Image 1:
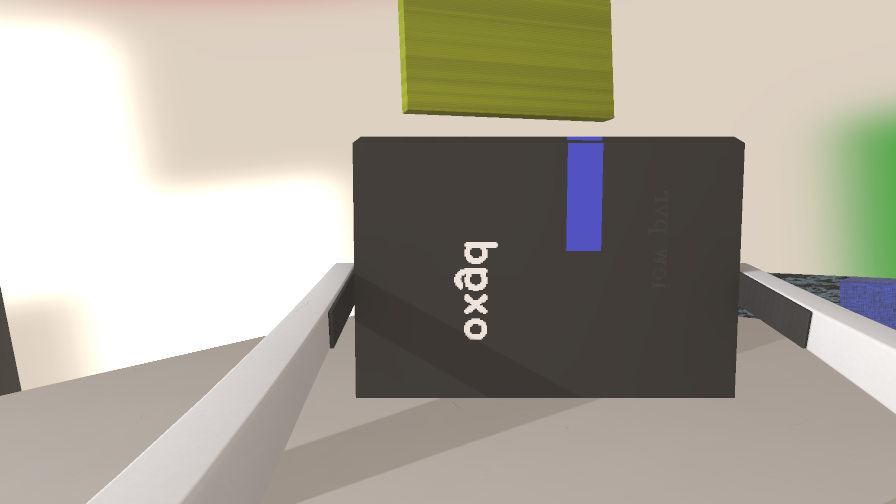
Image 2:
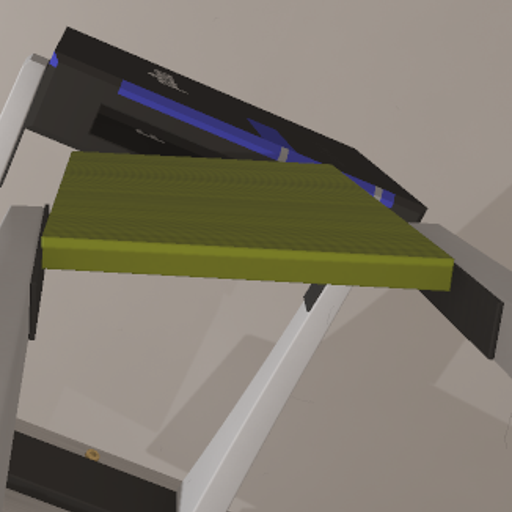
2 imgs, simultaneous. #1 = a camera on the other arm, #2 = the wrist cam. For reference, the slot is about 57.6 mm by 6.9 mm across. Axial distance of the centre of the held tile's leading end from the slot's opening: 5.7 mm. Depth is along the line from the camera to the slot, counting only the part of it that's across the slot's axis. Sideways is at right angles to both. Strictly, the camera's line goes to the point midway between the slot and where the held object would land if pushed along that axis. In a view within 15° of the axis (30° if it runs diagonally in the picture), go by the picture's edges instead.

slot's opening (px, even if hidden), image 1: (532, 140)
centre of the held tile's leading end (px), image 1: (514, 116)
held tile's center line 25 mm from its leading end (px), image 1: (510, 13)
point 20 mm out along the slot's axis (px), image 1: (533, 56)
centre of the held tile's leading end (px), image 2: (200, 167)
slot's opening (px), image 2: (216, 169)
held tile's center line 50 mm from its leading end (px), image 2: (227, 226)
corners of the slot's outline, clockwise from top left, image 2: (101, 104), (340, 204), (326, 231), (89, 133)
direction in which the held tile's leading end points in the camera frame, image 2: [0.04, -0.22, 0.97]
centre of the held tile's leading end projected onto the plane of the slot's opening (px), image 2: (197, 161)
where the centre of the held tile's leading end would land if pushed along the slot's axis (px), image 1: (513, 140)

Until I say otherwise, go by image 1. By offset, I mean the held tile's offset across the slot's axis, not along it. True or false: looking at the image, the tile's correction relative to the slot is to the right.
True

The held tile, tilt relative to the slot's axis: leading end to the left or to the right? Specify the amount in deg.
right, 3°

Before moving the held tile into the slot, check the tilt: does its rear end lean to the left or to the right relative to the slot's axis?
left

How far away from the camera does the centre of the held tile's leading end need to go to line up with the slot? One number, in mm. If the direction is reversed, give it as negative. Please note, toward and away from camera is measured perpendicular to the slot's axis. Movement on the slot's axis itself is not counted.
1

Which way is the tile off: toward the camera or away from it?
Toward the camera, 1 mm.

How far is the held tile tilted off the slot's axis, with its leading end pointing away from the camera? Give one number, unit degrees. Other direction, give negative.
-3

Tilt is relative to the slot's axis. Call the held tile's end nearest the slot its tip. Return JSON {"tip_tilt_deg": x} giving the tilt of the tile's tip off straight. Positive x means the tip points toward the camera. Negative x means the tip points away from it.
{"tip_tilt_deg": 3}

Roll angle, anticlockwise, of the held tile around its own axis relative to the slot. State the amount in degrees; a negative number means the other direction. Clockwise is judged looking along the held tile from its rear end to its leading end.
20
